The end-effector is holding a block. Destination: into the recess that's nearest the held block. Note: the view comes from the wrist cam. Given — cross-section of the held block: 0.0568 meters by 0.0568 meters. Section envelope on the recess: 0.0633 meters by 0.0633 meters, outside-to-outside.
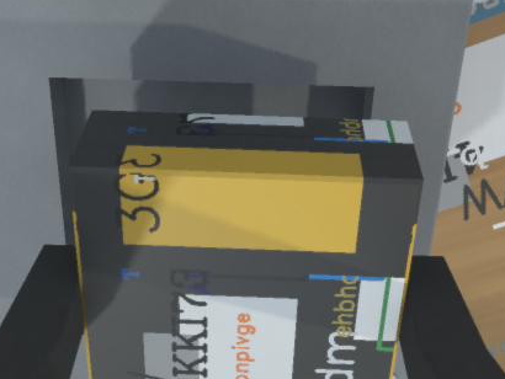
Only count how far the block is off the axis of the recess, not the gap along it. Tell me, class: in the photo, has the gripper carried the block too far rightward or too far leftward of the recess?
It has carried it too far rightward.
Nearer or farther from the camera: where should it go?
farther
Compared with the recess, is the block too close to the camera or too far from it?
Too close
